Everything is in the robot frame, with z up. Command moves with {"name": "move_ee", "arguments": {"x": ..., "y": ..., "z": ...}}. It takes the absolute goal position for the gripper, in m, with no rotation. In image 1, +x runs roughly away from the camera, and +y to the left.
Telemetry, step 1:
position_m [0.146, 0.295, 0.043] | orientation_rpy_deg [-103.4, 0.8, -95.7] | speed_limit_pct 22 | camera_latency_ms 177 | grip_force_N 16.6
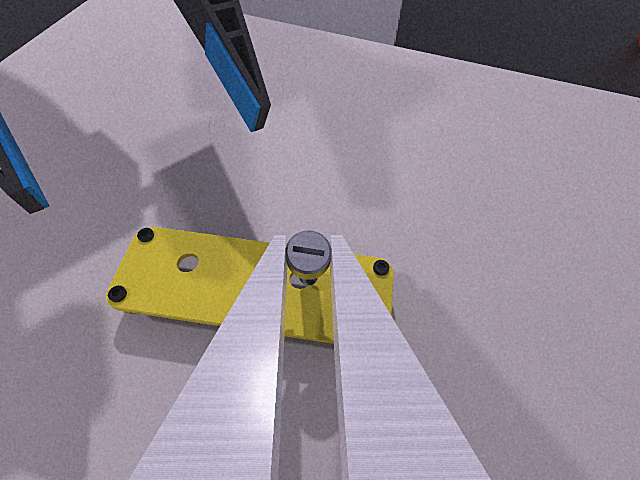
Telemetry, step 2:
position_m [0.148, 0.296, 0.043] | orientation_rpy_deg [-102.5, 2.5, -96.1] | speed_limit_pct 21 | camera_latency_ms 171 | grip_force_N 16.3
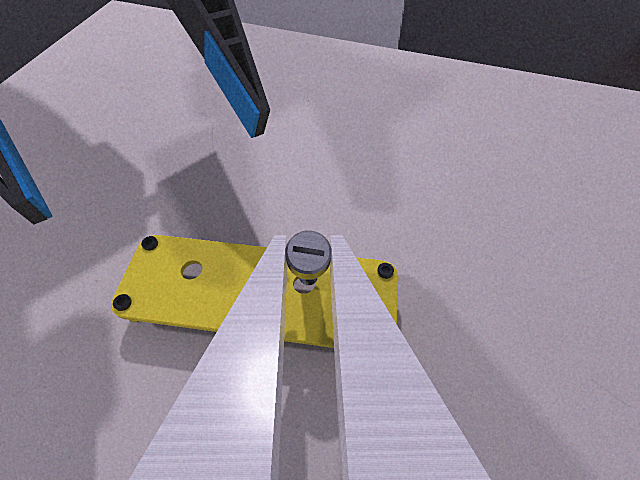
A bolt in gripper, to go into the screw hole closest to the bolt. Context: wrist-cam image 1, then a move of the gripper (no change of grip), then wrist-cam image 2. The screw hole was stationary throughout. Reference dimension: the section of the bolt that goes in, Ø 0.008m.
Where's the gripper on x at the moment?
0.148 m
